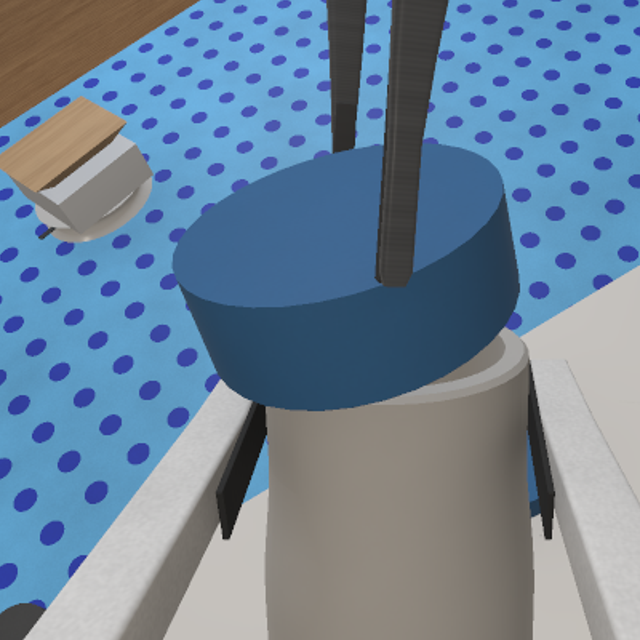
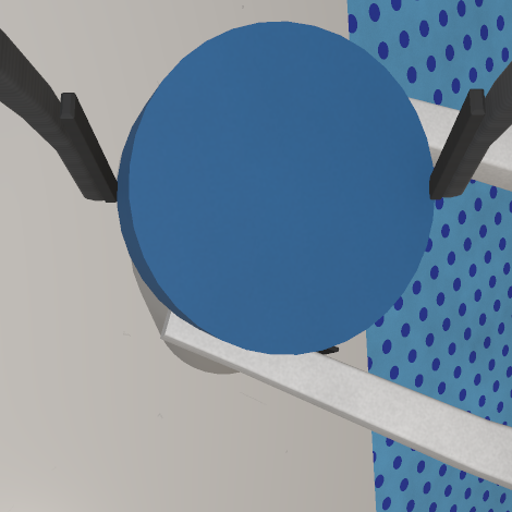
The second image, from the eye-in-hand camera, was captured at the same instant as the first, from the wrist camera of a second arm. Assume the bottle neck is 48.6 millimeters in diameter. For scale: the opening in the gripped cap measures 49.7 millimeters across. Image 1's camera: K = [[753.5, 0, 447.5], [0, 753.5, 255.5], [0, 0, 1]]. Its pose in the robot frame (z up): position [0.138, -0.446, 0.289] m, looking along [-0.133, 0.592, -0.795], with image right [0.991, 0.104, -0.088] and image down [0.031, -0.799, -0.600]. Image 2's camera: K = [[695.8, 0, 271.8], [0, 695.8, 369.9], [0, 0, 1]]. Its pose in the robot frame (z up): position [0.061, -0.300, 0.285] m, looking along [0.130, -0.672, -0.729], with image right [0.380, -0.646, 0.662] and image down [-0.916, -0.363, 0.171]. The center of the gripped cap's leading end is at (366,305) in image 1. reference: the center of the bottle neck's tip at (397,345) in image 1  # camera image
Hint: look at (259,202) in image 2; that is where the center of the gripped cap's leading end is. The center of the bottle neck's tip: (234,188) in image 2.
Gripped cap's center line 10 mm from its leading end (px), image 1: (351,256)
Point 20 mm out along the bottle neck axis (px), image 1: (395,239)
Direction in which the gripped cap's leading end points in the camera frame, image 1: [0.19, 0.85, 0.49]
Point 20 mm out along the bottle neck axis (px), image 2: (238,147)
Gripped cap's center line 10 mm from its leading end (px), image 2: (276,198)
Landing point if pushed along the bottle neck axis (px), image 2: (256,218)
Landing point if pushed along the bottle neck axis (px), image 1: (367,356)
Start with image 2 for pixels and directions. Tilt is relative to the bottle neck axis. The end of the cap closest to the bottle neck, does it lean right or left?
It leans left.
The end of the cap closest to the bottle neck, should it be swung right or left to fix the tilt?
It should be swung right.
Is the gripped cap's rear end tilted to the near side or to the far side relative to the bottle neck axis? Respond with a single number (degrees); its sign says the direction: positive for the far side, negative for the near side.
-13
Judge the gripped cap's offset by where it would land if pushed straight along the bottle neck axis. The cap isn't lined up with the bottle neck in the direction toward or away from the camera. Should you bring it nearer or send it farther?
Farther
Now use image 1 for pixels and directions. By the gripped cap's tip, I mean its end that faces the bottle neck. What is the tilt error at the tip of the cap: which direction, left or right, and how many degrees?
Right, 12°
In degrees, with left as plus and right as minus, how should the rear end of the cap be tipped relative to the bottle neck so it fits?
-12°
